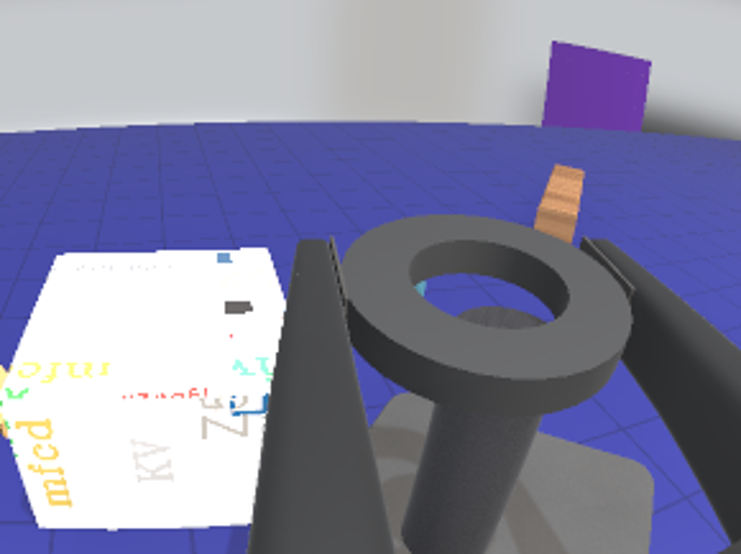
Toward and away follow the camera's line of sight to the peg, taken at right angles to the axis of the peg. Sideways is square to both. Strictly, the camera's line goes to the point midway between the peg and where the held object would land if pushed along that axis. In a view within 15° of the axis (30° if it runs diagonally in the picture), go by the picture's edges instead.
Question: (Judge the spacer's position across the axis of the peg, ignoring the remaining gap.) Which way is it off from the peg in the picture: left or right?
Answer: Left

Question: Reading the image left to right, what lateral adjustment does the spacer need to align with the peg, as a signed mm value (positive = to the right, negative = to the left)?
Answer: +5 mm

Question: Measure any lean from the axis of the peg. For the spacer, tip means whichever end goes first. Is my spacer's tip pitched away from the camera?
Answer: Yes.

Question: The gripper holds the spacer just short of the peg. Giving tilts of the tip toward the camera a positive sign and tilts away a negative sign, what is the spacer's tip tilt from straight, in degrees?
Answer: -4°

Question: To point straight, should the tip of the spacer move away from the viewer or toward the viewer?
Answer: toward
